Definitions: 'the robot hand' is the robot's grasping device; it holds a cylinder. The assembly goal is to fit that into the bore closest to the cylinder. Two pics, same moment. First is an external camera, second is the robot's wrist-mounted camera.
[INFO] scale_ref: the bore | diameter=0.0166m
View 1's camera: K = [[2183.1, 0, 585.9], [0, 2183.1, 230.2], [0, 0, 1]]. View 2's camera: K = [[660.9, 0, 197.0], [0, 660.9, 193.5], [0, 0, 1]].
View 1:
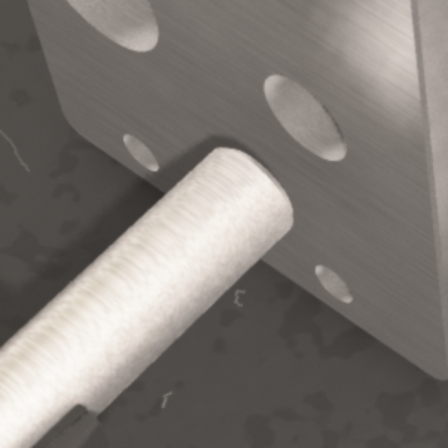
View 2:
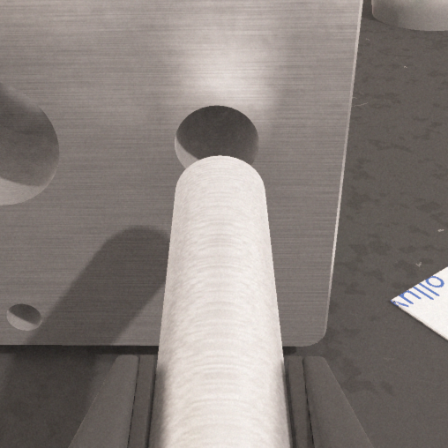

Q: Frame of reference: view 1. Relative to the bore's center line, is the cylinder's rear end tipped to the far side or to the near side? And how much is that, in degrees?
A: Far side, 1°
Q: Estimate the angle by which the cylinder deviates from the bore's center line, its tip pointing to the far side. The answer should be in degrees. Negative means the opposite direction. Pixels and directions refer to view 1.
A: -1
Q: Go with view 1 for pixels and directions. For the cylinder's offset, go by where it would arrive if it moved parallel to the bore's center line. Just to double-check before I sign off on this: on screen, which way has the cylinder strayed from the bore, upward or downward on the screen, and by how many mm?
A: Downward, 2.4 mm
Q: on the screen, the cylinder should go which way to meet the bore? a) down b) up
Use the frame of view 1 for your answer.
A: b
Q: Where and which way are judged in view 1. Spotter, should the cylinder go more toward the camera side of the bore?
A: Yes
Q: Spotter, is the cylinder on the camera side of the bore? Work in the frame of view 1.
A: No
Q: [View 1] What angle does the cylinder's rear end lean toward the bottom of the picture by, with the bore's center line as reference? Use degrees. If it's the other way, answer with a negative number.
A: 0
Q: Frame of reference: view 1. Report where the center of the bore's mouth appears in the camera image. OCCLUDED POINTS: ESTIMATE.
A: (305, 118)
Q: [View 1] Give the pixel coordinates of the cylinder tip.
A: (257, 184)
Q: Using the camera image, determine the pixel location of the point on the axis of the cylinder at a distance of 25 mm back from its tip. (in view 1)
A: (140, 295)
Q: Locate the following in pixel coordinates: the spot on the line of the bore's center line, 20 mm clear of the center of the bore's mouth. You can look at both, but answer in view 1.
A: (214, 202)
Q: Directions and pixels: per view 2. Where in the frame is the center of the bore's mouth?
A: (216, 144)
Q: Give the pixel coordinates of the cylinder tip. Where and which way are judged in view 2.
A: (220, 191)
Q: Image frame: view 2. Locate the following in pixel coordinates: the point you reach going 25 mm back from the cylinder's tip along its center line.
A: (220, 279)
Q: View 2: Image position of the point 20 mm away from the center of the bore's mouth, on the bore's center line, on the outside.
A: (216, 198)
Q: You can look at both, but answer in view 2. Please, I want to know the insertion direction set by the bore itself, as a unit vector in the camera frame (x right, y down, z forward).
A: [0.03, -0.52, 0.85]
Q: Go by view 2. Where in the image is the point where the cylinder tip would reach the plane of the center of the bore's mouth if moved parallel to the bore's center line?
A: (220, 160)
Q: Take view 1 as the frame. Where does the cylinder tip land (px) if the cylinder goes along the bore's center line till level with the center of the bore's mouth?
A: (310, 134)
